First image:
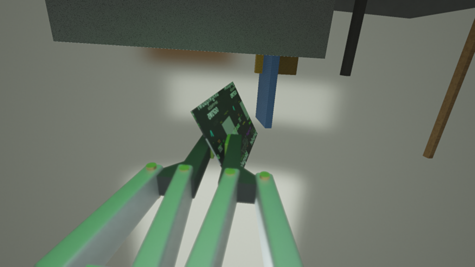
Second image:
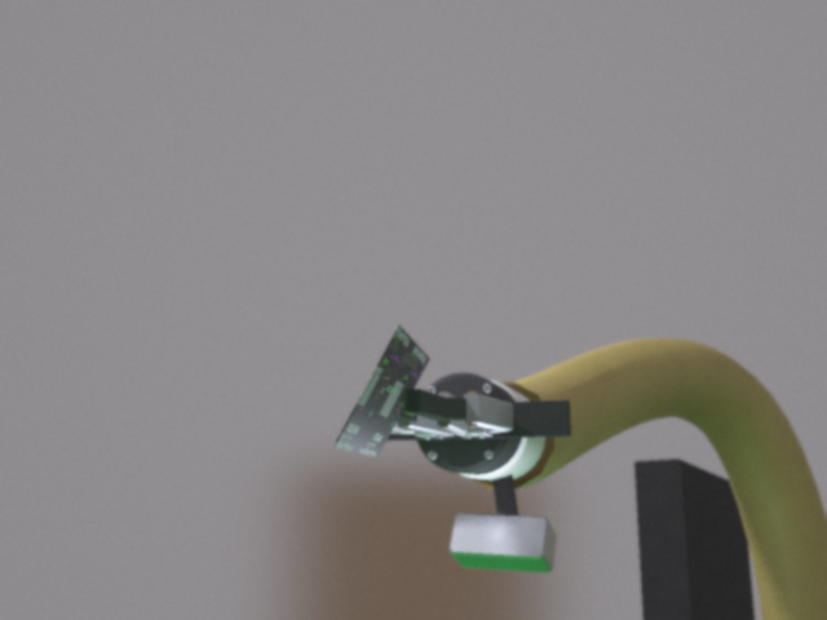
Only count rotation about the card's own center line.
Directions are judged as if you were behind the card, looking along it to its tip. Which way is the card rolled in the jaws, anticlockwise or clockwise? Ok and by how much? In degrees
Anticlockwise, 28°

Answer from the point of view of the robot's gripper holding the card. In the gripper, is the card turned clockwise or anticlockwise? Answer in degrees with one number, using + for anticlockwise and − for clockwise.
28

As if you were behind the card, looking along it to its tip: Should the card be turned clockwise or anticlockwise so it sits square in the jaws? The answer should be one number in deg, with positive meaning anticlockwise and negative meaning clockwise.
-28

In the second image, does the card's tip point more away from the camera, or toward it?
Toward

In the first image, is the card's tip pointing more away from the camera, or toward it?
Away
